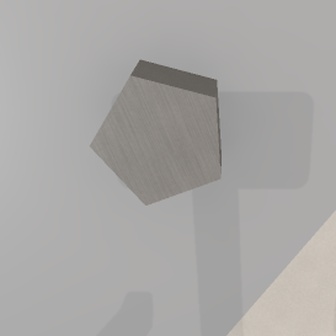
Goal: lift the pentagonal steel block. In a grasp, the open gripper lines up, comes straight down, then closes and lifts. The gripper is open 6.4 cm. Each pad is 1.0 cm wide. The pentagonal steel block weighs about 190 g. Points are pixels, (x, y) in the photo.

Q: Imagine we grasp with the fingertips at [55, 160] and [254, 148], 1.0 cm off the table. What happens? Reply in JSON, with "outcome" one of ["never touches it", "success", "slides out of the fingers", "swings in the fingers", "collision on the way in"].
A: {"outcome": "success"}
